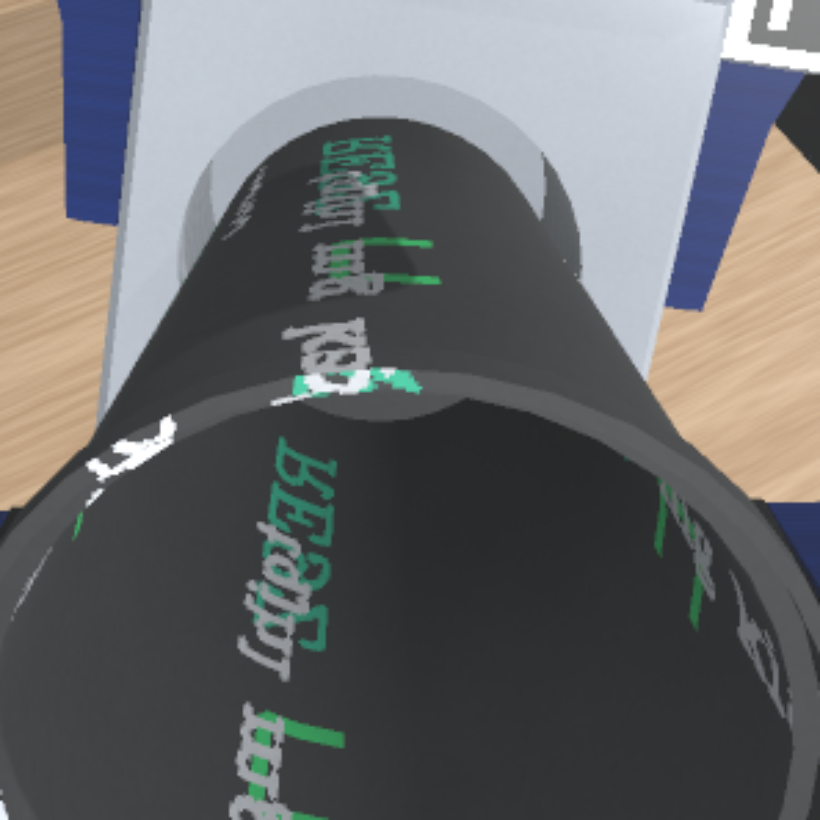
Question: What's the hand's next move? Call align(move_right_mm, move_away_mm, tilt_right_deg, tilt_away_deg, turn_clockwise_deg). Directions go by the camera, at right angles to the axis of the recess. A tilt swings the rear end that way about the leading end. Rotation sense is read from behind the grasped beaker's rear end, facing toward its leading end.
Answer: align(0.0, 0.0, 0, 0, 0)
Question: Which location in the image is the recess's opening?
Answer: (379, 270)
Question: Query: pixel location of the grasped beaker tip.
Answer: (379, 275)
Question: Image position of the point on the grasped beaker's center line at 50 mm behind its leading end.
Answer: (387, 656)
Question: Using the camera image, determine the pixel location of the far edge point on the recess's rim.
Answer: (382, 450)
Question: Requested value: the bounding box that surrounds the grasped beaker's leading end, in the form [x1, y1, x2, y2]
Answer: [214, 117, 544, 423]
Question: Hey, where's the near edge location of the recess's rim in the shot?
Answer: (374, 75)
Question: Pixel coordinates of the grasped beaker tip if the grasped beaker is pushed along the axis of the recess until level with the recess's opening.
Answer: (379, 270)
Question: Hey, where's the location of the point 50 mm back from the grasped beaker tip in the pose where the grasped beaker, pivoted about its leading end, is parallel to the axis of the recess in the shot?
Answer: (387, 656)
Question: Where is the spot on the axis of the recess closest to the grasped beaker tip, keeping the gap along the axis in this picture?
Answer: (379, 275)
